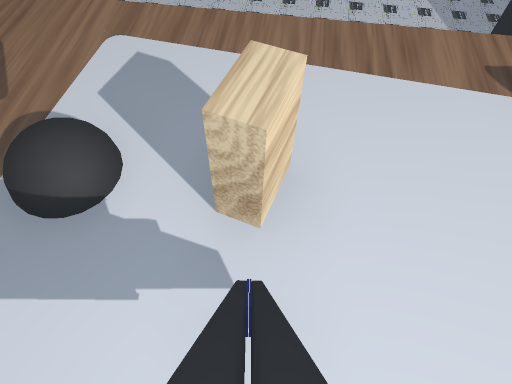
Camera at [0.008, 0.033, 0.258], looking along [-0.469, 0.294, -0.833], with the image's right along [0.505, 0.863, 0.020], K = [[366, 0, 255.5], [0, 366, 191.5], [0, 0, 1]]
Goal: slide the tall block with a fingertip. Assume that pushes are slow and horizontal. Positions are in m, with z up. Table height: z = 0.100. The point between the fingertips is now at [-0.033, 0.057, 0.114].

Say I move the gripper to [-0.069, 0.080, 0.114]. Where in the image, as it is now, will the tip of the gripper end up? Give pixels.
[254, 201]

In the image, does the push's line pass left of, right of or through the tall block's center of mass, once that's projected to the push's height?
Through it

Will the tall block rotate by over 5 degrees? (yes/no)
no

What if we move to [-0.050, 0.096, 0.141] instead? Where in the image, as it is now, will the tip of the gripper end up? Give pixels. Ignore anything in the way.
[314, 184]

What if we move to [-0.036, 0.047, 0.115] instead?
[223, 295]

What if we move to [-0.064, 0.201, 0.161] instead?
[494, 41]

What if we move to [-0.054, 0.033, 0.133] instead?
[163, 257]
